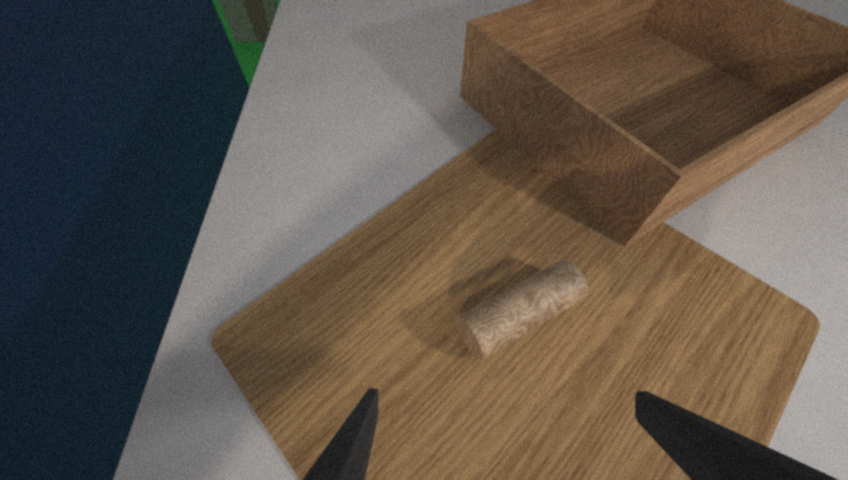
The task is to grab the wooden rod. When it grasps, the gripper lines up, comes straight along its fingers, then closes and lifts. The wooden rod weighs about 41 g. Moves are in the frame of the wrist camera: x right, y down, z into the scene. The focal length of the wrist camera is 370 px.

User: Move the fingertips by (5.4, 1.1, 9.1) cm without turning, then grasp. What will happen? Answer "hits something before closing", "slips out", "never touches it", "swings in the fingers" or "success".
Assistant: hits something before closing

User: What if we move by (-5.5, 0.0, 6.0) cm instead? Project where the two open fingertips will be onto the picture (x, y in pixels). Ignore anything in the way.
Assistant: (295, 356) and (479, 358)

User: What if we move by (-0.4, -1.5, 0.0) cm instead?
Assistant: (367, 367) and (624, 369)

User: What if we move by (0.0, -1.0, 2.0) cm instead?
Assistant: (383, 361) and (610, 363)

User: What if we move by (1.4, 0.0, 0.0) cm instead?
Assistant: (411, 402) and (668, 404)
